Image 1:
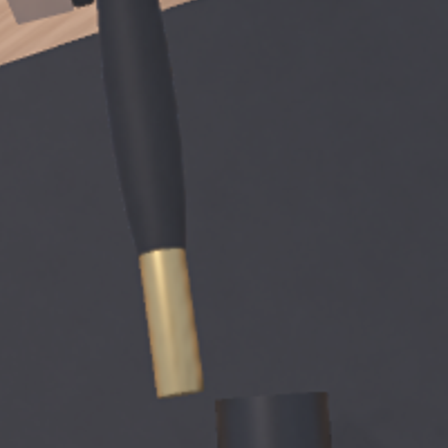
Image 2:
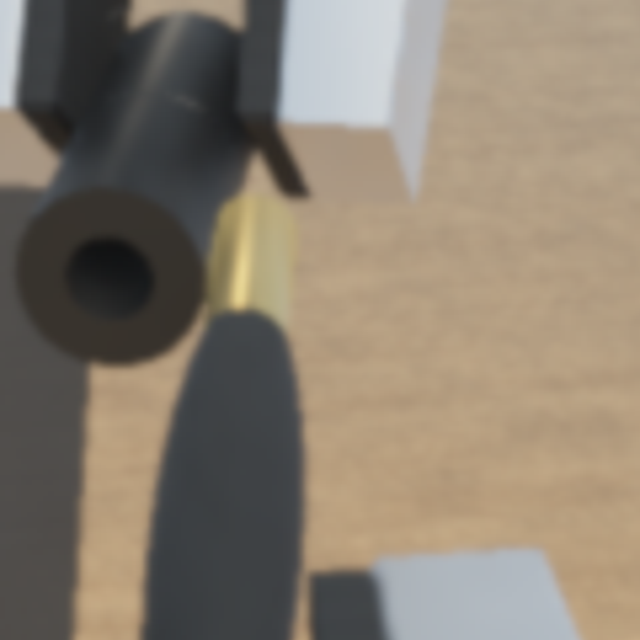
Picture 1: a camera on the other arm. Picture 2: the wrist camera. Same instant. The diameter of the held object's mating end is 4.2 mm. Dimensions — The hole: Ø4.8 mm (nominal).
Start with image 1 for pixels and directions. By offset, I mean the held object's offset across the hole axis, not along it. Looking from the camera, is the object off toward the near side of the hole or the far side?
Near side
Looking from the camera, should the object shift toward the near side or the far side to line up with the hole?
Far side
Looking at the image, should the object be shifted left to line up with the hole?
No
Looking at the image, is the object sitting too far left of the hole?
Yes
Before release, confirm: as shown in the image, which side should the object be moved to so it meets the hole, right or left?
Right
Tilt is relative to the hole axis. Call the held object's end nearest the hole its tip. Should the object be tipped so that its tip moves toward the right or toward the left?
Its tip should move toward the left.
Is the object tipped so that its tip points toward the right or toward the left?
Its tip points toward the right.
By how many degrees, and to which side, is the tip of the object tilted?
4.9° to the right
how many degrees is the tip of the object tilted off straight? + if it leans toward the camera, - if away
+2.7°
